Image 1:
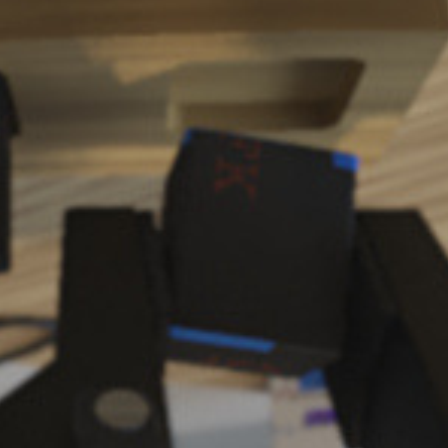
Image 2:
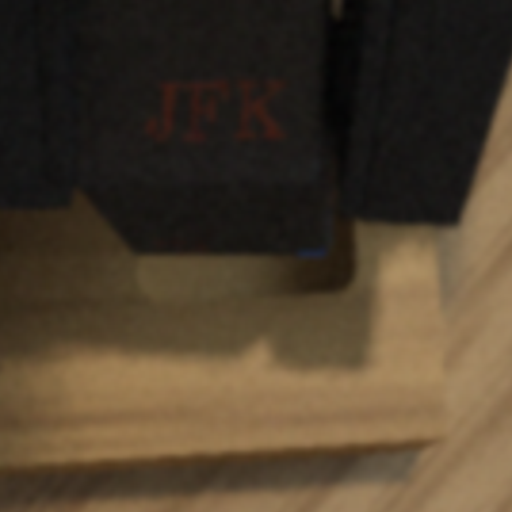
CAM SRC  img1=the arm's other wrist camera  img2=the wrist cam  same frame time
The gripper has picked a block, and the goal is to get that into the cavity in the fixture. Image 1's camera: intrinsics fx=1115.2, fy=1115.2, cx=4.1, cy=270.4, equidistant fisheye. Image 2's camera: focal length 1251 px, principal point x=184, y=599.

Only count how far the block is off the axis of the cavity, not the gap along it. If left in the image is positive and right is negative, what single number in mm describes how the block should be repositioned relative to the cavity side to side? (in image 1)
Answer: -1.3 mm
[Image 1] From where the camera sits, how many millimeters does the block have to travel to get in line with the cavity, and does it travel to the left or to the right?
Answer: 1.3 mm, to the right
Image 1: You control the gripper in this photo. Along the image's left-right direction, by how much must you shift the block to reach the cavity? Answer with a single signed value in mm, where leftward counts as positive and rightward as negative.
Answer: -1.3 mm
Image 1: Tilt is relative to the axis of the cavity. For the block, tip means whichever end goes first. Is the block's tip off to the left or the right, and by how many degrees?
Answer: The right, 9°
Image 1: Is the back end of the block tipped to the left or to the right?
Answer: left
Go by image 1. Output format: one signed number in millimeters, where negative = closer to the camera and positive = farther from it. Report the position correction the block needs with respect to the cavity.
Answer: 1.0
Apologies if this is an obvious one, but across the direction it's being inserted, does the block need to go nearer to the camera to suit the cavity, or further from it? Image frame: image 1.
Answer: further
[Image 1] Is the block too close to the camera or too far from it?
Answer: Too close
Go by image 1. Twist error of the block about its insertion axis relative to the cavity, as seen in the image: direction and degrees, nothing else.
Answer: clockwise 6°
